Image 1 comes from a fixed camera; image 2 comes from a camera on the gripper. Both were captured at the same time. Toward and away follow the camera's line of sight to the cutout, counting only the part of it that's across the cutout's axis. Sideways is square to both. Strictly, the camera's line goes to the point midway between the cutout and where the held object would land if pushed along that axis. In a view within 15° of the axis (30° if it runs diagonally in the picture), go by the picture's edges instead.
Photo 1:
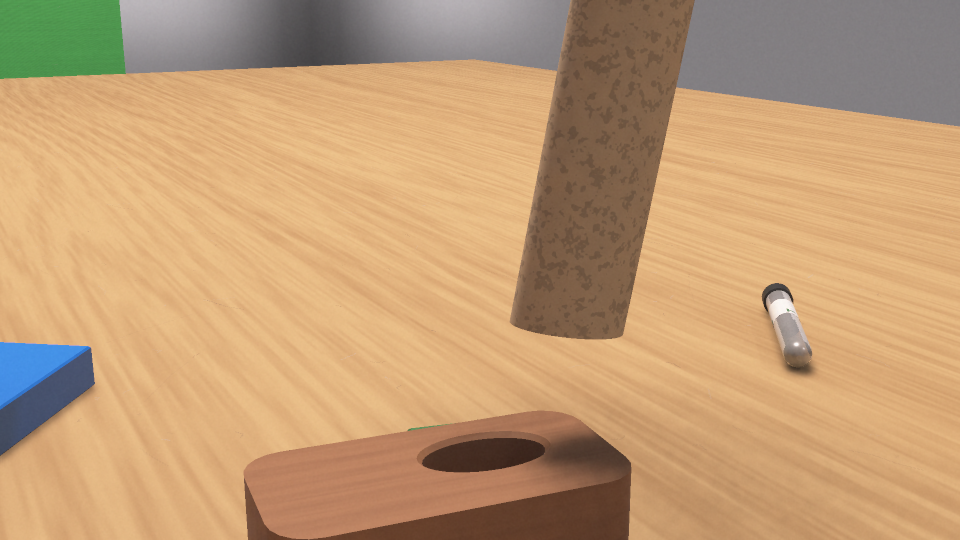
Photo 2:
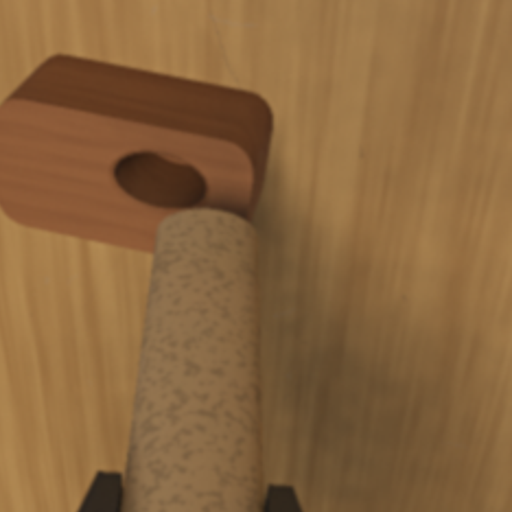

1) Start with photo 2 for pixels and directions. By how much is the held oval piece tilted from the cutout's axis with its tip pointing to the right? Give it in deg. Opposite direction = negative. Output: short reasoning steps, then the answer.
Tip at (207, 236)
50 mm back along its center line: (200, 368)
If it were straight, that would be at (154, 357)
The difference has a component of 45.4 px to the right
At about 5.07 px/mm, that's 45.4 / 5.07 = 9.0 mm
Its rear end leans asin(9.0 / 50) = 10° that way, so its tip points to the left
Answer: -10

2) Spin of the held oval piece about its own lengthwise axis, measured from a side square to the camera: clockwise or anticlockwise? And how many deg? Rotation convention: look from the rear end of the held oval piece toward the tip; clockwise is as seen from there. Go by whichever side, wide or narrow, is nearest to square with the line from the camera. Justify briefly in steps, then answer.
Across its tip, its midline runs from (157, 232) to (257, 240)
Square to the camera, that would run from (157, 233) to (257, 239)
So it's rolled about 2° clockwise
Answer: Clockwise, 2 degrees

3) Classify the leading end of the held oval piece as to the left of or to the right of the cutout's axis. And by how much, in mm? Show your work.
Tip at (207, 236), cutout at (159, 183)
Gap along the axis ≈ 22.5 mm
Pushed straight in, it lands at (225, 194)
Its miss has a component of 64.6 px to the right
Scale that way ≈ 3.95 px/mm
Offset = 64.6 / 3.95 = 16.4 mm
Answer: Right, 16.4 mm

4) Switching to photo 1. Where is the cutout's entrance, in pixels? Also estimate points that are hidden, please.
(484, 450)

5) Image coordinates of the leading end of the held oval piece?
(567, 327)

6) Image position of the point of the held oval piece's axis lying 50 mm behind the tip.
(619, 67)

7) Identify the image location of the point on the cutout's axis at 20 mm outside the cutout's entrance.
(484, 352)

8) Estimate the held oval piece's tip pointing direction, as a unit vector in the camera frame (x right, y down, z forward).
[-0.18, 0.96, 0.21]

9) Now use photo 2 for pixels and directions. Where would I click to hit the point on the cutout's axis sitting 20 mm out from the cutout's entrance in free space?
(138, 218)

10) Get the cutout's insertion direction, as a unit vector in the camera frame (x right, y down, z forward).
[0.21, -0.66, 0.72]

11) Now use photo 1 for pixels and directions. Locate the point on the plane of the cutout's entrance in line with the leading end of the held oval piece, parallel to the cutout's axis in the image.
(564, 435)
